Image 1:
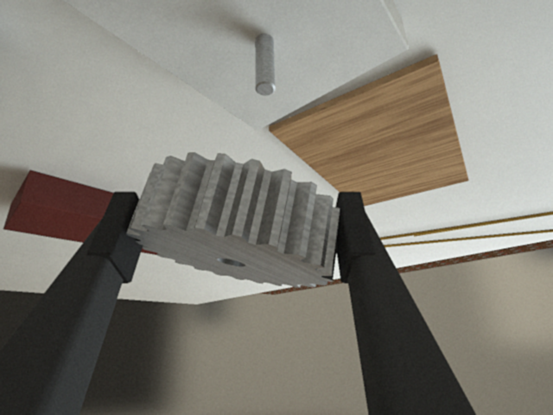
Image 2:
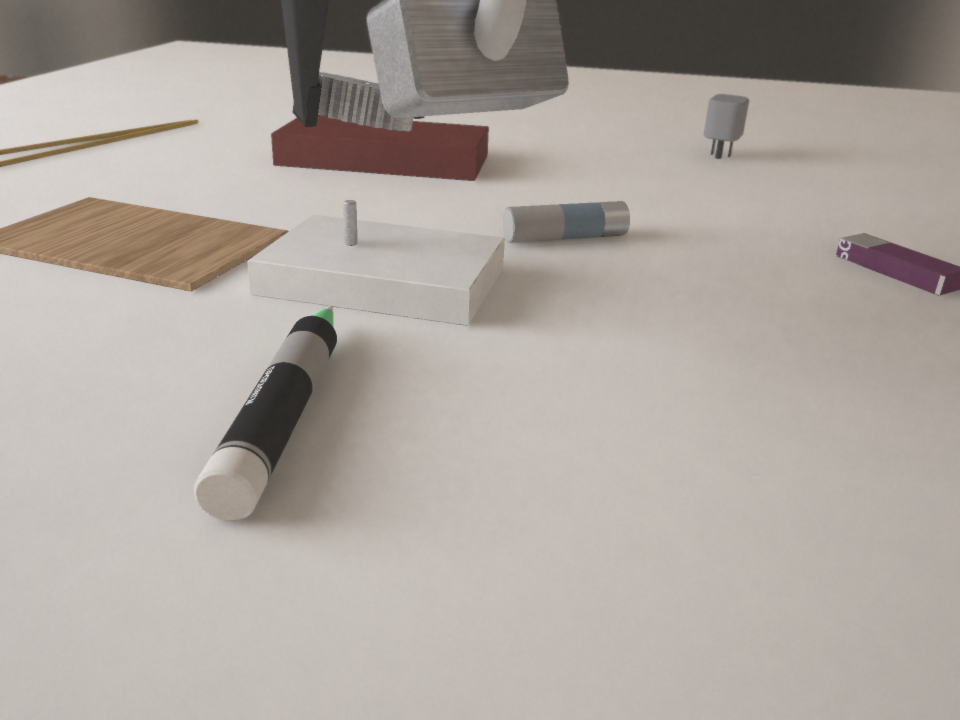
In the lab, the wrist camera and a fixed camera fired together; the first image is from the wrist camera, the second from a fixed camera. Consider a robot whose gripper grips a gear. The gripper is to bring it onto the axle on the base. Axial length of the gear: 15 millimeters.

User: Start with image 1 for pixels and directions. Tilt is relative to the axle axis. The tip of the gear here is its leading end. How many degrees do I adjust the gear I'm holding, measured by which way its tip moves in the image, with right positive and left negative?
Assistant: -12°
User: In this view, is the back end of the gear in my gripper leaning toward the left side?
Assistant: Yes
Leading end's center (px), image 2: [356, 118]
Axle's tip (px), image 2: [349, 201]
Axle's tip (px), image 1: [265, 89]
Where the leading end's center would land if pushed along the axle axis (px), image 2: [358, 198]
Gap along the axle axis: 34.6 mm
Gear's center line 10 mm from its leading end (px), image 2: [359, 94]
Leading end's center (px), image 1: [245, 204]
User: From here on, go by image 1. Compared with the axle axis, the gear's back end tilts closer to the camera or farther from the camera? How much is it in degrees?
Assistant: Farther, 1°
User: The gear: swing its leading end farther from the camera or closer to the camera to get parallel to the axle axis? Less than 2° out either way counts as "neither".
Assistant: neither
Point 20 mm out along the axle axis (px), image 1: [266, 149]
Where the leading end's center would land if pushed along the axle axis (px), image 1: [247, 95]
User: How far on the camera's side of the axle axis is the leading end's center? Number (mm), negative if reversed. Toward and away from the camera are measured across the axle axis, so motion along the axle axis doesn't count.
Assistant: -2.6
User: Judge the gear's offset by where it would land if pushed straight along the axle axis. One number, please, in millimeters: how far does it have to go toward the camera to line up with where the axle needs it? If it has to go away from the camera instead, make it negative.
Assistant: +2.6 mm
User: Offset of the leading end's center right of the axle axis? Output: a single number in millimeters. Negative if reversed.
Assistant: -5.3
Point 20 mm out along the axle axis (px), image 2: [348, 155]
